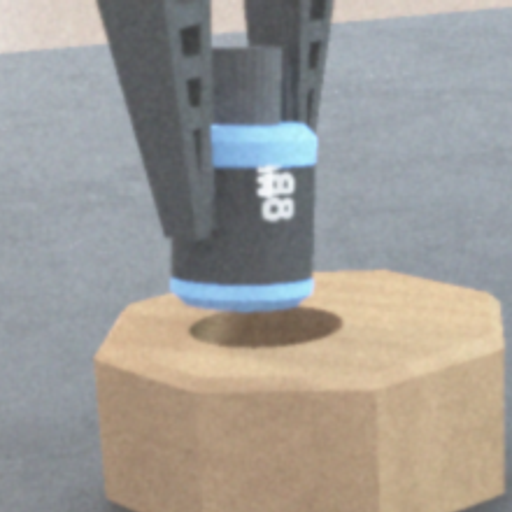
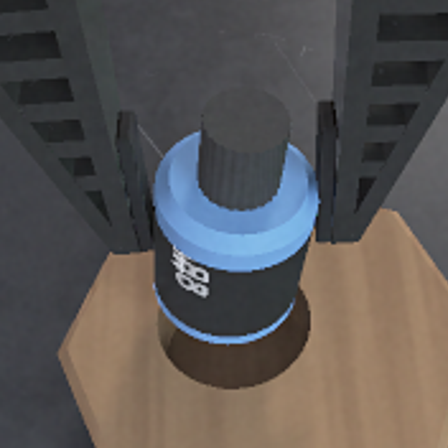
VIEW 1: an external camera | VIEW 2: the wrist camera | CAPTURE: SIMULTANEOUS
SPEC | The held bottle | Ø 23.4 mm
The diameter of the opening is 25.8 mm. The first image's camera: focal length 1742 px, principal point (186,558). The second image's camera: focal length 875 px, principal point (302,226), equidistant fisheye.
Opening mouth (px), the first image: (266,326)
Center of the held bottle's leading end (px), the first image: (241,302)
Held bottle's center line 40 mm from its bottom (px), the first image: (244,51)
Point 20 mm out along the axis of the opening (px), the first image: (260,206)
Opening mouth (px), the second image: (233,319)
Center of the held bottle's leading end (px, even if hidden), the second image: (224,287)
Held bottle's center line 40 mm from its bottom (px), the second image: (246,122)
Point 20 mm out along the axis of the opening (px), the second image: (226,251)
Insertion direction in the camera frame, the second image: [-0.01, 0.59, 0.81]
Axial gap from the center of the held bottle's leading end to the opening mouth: 4 mm
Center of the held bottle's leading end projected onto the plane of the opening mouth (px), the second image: (226,300)
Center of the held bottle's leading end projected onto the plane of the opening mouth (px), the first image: (242,326)
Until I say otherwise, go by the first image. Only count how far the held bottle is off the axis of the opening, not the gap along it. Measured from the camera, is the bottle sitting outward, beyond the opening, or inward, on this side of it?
Outward
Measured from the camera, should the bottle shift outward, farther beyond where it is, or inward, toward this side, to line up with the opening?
Inward
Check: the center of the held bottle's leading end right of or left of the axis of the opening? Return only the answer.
Left
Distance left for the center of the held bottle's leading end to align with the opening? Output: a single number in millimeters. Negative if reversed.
-4
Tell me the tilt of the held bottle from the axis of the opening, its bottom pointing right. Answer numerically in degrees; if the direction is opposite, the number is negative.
-3.9
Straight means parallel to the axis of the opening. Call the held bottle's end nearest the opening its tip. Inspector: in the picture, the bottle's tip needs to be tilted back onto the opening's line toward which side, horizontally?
Right
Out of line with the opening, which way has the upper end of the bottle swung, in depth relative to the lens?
Away from the lens
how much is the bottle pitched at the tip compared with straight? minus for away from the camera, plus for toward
+6.2°
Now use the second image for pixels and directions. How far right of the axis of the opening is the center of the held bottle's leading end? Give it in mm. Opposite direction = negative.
-1
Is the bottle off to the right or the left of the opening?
It's off to the left.
